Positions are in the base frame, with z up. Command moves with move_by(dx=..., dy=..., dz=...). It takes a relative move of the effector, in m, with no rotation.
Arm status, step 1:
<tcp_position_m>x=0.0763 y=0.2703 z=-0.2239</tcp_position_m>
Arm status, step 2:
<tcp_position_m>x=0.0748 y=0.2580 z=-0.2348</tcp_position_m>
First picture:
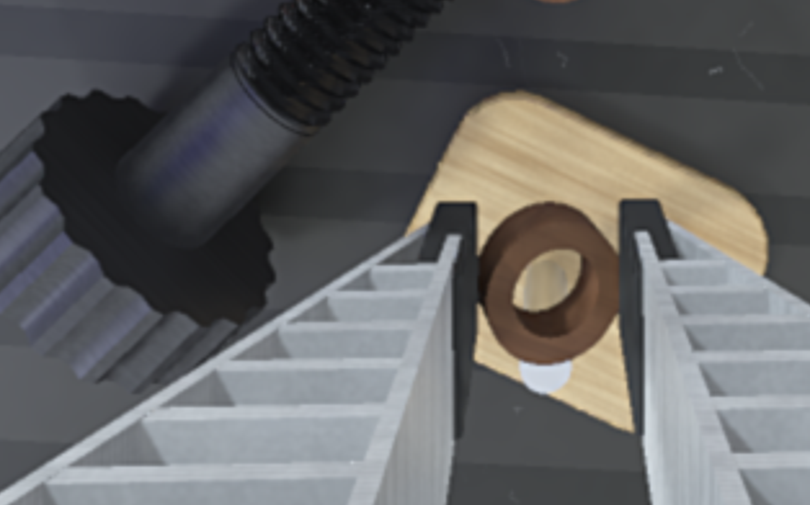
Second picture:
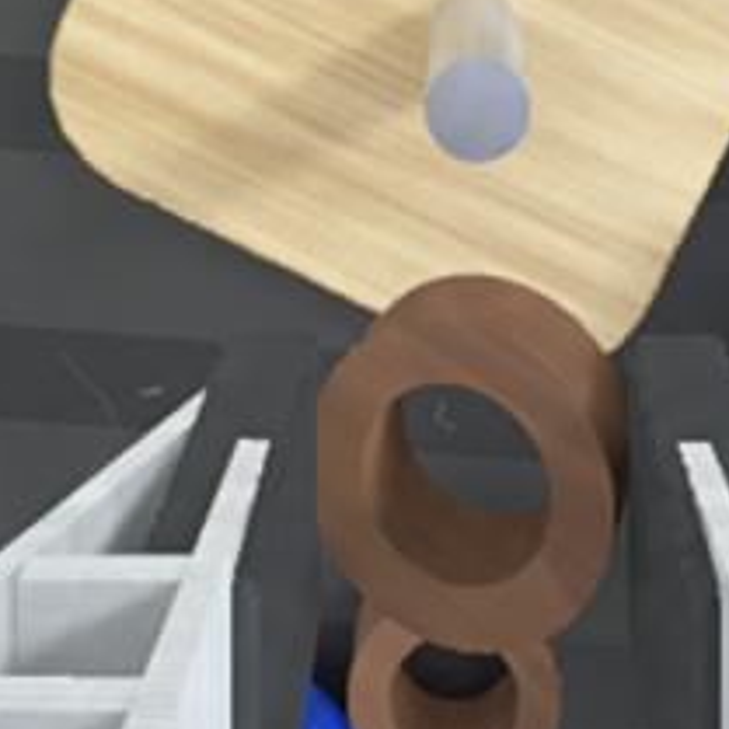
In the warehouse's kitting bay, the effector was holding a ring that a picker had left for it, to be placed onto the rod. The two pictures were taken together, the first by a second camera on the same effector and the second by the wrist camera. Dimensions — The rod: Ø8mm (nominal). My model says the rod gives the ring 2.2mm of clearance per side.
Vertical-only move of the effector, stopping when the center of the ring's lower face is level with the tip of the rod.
move_by(dx=0.0000, dy=0.0000, dz=-0.0077)
